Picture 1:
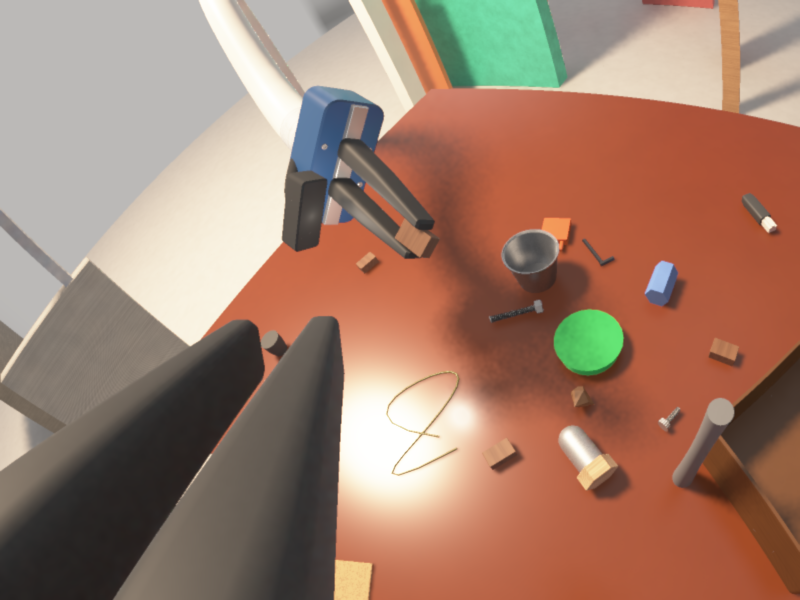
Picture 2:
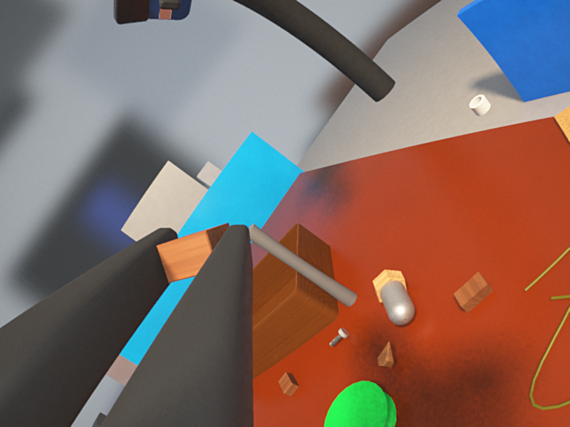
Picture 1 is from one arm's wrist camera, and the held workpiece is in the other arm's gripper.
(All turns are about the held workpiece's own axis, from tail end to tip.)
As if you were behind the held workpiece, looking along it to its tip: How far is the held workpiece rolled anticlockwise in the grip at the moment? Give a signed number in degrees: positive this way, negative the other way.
14

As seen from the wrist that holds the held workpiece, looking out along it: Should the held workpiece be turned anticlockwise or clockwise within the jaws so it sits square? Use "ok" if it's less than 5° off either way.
Clockwise

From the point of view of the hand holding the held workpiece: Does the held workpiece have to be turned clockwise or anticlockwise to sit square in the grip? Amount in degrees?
Clockwise, 14°

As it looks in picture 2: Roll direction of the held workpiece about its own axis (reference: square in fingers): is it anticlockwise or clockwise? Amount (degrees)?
Anticlockwise, 14°
